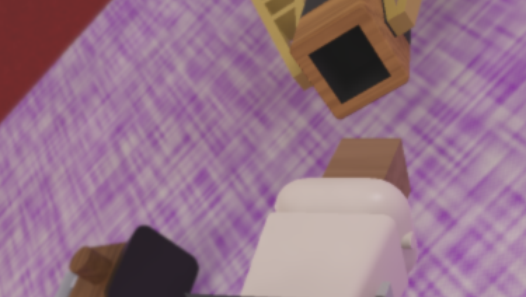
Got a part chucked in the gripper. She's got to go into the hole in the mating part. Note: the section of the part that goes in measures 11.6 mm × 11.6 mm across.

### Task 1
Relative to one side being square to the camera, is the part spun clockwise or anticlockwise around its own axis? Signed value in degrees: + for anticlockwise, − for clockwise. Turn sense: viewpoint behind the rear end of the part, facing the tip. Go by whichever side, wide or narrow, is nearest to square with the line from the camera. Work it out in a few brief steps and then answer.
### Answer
Across its tip, its midline runs from (350, 162) to (405, 163)
Square to the camera, that would run from (351, 150) to (404, 175)
So it's rolled about 30° anticlockwise
=> 30
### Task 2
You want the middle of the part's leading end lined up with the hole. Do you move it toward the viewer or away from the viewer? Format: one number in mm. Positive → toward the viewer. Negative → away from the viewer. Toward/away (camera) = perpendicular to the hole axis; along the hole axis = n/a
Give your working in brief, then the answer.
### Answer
Tip at (377, 163), hole at (349, 65)
Gap along the axis ≈ 22.7 mm
Pushed straight in, it lands at (382, 109)
Its miss has a component of 38.4 px away from the viewer
Scale that way ≈ 4.57 px/mm
Offset = 38.4 / 4.57 = 8.4 mm
=> 8.4
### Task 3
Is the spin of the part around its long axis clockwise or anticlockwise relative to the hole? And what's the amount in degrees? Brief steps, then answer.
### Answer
Across its tip, its midline runs from (350, 162) to (405, 163)
Matched to the hole, that would run from (354, 172) to (401, 153)
So it's rolled about 23° clockwise
=> 23° clockwise
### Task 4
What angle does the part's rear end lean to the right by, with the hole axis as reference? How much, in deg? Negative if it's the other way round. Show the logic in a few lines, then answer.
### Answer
Tip at (377, 163)
30 mm back along its center line: (331, 267)
If it were straight, that would be at (369, 254)
The difference has a component of 35.5 px to the left
At about 6.14 px/mm, that's 35.5 / 6.14 = 5.8 mm
Its rear end leans asin(5.8 / 30) = 11° that way, so its tip points to the right
=> -11
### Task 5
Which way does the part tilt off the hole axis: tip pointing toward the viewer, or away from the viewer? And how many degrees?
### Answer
8° toward
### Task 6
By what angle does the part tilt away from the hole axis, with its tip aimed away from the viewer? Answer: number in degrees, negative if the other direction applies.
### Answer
-8
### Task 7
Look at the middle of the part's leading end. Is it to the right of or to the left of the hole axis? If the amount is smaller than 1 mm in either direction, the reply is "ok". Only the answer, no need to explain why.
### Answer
right
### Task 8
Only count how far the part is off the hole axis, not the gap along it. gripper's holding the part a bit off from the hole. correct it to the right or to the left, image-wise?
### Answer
to the left
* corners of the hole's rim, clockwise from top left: (307, 55), (358, 24), (391, 76), (341, 104)
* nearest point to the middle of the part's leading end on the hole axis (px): (340, 116)
